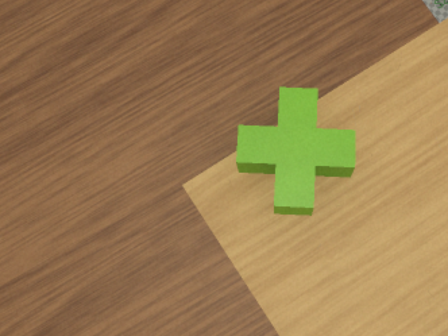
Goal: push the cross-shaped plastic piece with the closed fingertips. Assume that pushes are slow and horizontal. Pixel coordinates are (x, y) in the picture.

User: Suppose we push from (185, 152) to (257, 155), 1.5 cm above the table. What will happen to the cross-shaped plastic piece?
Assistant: It slides along with almost no turn.
